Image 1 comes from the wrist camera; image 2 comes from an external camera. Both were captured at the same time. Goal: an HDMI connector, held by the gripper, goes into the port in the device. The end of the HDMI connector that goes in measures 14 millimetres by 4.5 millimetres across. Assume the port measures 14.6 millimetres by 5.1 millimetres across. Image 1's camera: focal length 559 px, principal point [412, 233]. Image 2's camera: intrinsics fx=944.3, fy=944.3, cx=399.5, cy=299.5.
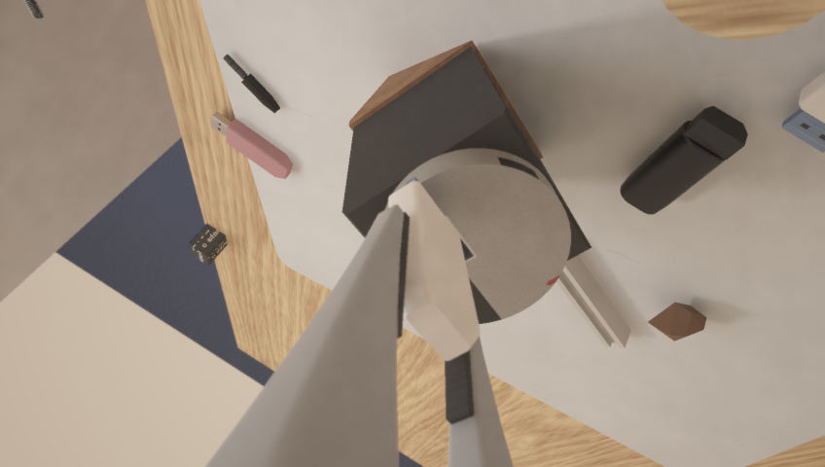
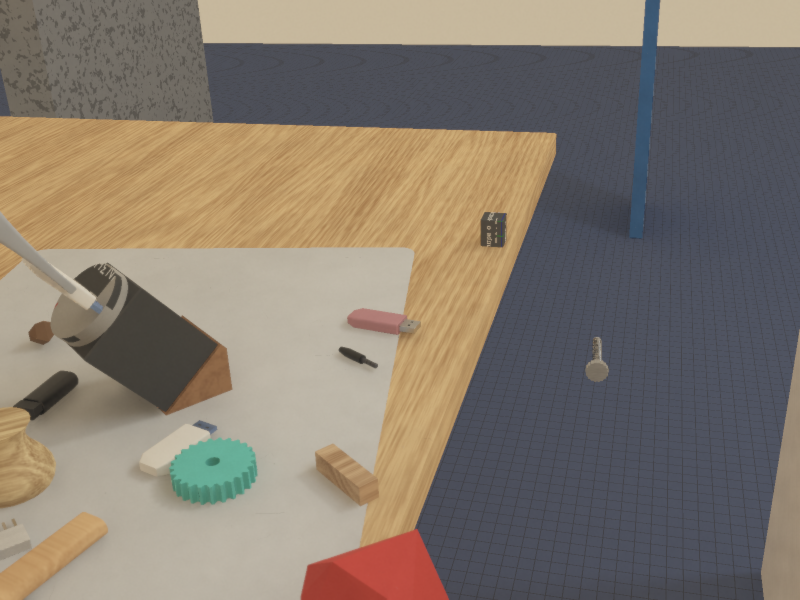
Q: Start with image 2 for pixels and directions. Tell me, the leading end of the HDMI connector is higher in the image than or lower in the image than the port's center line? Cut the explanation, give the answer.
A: Lower

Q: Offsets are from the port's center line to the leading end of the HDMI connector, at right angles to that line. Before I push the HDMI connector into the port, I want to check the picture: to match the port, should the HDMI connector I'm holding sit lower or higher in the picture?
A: higher

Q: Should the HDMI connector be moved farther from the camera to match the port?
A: Yes

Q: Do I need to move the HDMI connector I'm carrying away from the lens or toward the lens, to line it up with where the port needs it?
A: I need to move it away from the lens.

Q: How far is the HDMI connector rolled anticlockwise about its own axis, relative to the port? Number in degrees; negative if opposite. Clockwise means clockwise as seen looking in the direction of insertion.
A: -1

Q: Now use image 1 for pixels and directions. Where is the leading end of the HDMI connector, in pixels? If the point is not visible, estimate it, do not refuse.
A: [422, 200]

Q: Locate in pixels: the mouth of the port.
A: [452, 242]

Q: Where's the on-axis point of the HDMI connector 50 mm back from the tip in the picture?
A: [438, 330]

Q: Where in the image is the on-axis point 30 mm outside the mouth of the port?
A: [465, 312]

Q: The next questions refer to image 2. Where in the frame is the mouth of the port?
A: [90, 298]

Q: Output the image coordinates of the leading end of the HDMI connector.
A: [97, 307]

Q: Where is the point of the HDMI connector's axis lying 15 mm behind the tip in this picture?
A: [78, 293]

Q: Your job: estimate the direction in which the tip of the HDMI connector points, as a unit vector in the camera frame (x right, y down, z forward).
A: [0.53, 0.52, 0.67]

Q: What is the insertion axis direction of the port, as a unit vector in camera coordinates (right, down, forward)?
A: [0.53, 0.52, 0.67]

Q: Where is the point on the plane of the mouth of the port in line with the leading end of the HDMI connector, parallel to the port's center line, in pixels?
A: [99, 308]

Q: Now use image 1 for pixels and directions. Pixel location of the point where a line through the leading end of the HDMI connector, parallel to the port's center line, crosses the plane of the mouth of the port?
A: [422, 197]

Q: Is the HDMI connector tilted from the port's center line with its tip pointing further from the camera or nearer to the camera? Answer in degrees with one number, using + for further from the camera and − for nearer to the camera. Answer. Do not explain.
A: 0
